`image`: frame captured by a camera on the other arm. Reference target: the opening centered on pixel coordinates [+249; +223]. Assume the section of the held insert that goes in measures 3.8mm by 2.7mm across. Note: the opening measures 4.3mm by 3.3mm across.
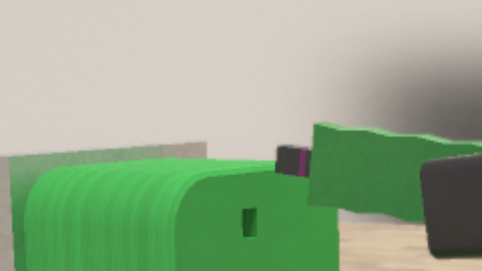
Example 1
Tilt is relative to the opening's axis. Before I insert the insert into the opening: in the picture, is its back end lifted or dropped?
Dropped
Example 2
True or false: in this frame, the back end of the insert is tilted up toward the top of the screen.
False
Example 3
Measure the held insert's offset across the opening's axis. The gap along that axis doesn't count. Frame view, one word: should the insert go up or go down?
down
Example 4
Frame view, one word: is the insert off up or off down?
up
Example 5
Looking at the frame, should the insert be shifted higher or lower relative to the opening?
Lower
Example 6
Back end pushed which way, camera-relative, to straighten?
Toward the camera.
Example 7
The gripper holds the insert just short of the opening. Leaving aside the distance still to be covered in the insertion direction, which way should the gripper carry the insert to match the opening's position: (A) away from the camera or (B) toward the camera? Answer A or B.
A
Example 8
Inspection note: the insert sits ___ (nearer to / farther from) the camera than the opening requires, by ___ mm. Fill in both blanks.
Nearer to, 2 mm
